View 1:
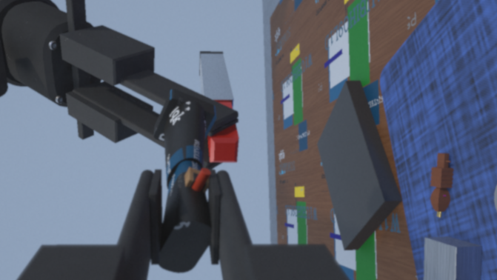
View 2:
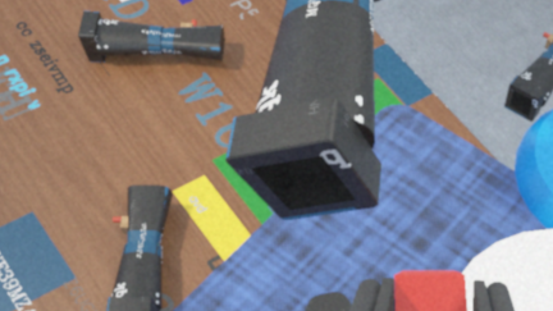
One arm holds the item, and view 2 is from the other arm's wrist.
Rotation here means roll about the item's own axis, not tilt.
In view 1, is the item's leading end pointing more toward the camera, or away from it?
away
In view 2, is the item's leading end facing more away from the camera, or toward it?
toward
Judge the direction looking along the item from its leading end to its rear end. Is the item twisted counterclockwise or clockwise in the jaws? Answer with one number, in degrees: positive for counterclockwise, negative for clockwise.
23
